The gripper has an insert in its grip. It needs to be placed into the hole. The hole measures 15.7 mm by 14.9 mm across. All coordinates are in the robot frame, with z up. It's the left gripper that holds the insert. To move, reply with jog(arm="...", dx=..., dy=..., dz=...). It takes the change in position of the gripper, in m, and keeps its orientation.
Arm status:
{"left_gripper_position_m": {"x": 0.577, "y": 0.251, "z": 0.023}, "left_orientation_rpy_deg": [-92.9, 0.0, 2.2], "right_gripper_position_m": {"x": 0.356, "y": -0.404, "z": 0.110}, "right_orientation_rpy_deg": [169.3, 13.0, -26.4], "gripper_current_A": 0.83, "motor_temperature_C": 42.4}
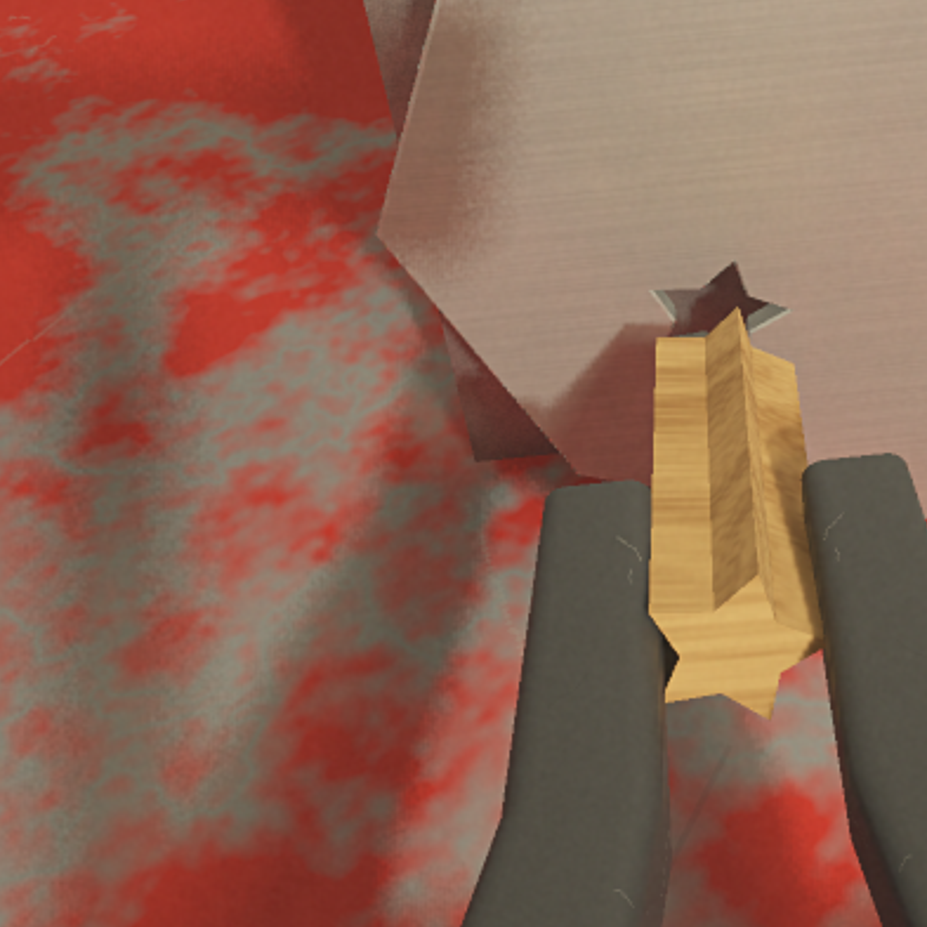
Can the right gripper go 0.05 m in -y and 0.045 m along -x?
jog(arm="right", dx=-0.045, dy=-0.050, dz=0.000)
